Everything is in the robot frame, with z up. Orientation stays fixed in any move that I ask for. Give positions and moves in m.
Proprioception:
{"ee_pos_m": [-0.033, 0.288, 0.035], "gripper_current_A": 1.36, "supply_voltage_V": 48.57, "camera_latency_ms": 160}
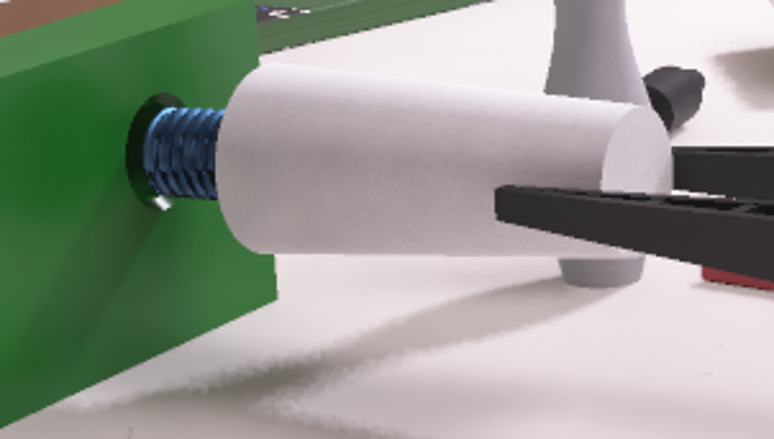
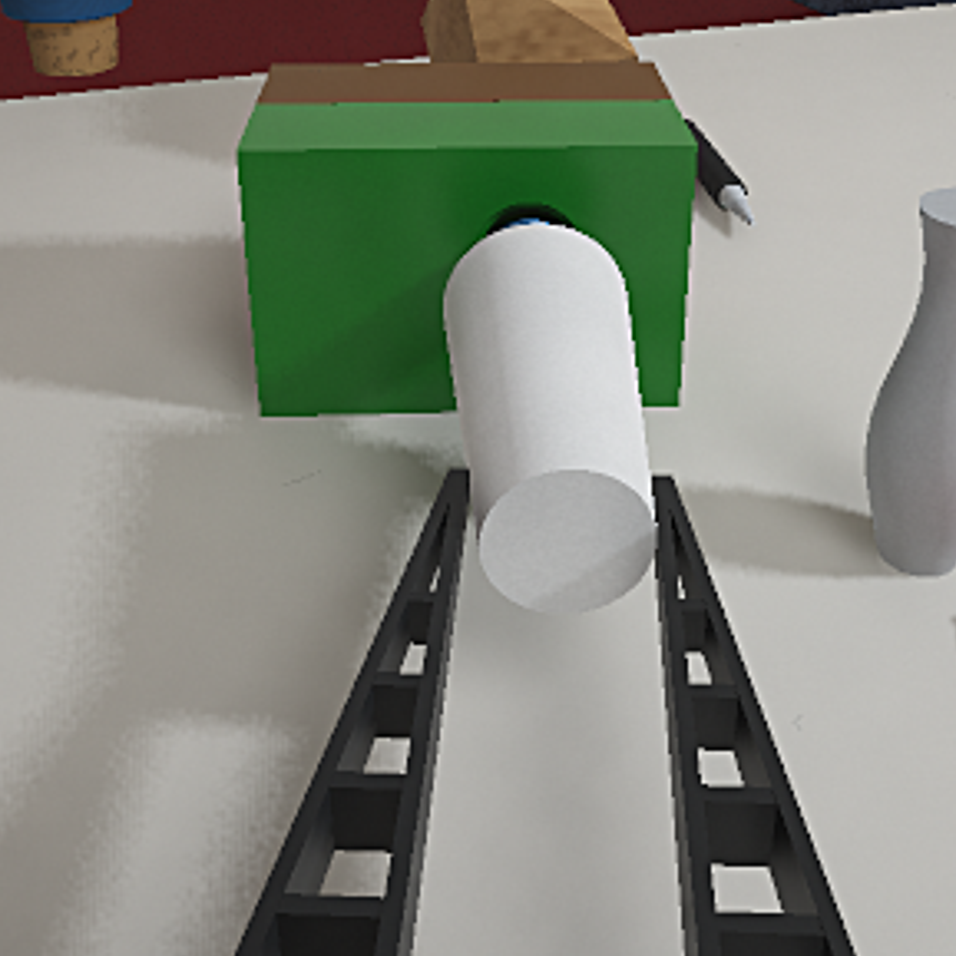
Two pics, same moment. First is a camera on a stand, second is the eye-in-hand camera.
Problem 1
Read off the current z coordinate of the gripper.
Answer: 0.035
